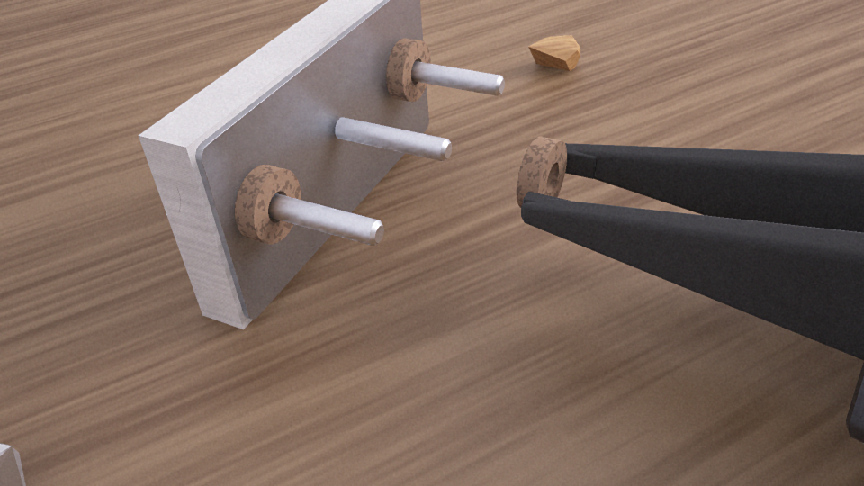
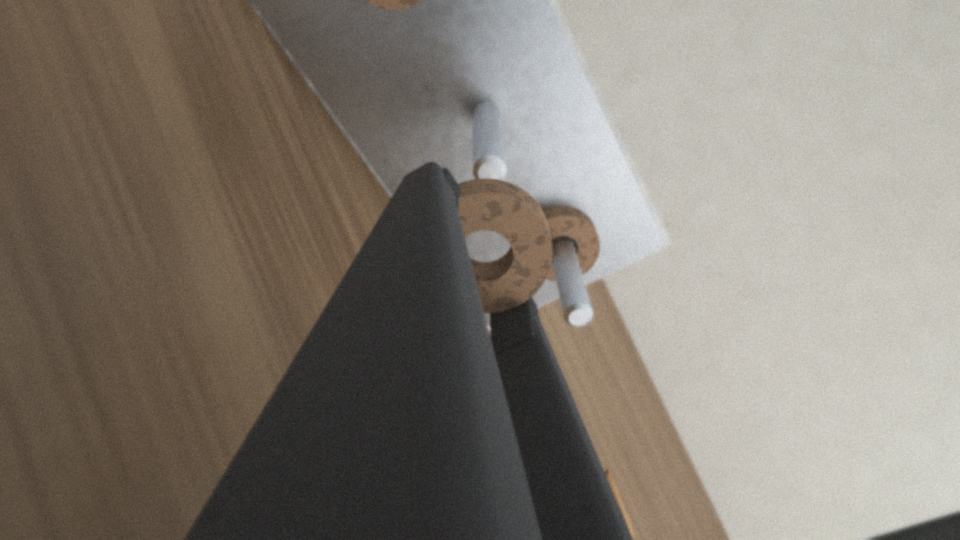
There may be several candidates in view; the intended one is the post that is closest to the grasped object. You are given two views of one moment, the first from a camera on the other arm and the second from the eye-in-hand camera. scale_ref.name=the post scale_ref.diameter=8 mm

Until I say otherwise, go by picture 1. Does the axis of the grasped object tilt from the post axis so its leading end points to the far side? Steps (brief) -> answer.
If it were straight, the grasped object would be seen about 74° from end-on
It's seen about 71° from end-on
Its back end leans 74 - 71 = 3° to the near side, so its leading end points to the far side
Answer: Yes
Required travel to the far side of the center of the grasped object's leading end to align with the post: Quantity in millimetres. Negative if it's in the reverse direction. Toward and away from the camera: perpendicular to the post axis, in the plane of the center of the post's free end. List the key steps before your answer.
Picture 1: leading end at (531, 172), post at (448, 150)
Picture 2: leading end at (485, 238), post at (489, 172)
Let g be the gap along the axis, d the offset away from picture 1's camera, and s the offset downward in picture 1
s ≈ 1.3 mm
In picture 1 it looks 28.5 mm out along the axis: 0.92 g + 0.38 d = 28.5
In picture 2 it looks 12.5 mm out along the axis: 0.38 g + 0.91 d - 0.14 s = 12.5
Solving: g = 30.5 mm, d = 1.2 mm
Answer: -1.2
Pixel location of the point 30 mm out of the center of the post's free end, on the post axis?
(530, 168)
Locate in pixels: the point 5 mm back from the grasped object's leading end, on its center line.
(545, 176)
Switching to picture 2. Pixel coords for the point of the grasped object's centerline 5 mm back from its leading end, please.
(484, 249)
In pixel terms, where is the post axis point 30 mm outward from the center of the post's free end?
(492, 232)
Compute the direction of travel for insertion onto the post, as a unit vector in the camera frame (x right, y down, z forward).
[0.00, -0.53, 0.85]
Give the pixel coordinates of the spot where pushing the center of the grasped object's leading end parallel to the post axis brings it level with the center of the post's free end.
(483, 176)
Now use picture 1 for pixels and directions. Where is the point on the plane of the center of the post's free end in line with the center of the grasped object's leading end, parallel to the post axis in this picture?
(449, 155)
